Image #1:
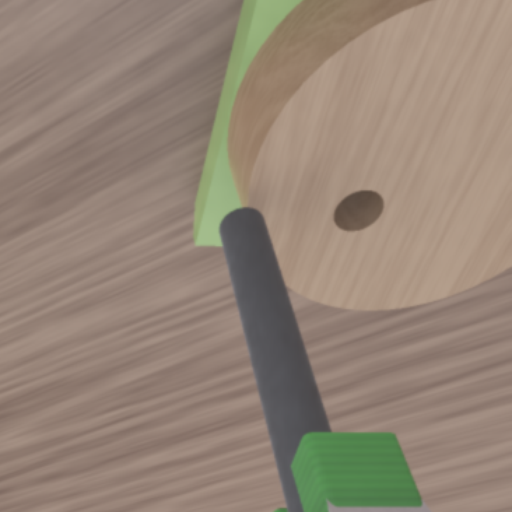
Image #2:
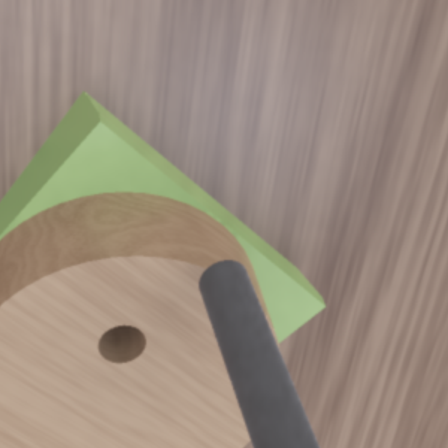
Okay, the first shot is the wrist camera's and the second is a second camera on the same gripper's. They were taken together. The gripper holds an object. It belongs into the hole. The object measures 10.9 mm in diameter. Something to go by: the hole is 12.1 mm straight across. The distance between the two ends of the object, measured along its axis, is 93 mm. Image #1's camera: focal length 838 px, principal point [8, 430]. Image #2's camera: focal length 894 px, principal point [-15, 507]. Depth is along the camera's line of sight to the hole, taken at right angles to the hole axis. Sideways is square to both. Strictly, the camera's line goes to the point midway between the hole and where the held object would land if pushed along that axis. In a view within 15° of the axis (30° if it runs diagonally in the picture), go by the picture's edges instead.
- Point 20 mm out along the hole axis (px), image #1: [382, 260]
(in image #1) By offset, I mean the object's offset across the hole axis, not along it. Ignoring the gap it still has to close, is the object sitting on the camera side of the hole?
Yes
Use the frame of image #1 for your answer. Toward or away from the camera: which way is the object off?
Toward the camera
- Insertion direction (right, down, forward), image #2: [0.00, -0.75, 0.66]
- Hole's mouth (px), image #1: [358, 211]
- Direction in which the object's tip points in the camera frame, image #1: [0.03, -0.73, 0.68]
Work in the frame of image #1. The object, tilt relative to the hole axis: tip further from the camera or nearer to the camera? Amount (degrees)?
Further, 2°
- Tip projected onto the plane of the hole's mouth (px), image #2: [216, 259]
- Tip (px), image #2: [222, 281]
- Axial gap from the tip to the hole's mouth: 8.5 mm
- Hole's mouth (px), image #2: [122, 344]
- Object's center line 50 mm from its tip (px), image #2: [280, 433]
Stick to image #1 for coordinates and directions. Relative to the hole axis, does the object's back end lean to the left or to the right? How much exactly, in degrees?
Left, 1°
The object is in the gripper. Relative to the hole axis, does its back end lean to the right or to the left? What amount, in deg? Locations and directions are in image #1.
Left, 1°
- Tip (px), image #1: [241, 226]
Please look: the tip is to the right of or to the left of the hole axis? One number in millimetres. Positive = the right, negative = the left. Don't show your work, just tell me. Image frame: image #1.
-25.9
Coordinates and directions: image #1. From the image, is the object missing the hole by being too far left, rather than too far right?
Yes
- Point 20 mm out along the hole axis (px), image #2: [130, 397]
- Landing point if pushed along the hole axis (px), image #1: [235, 206]
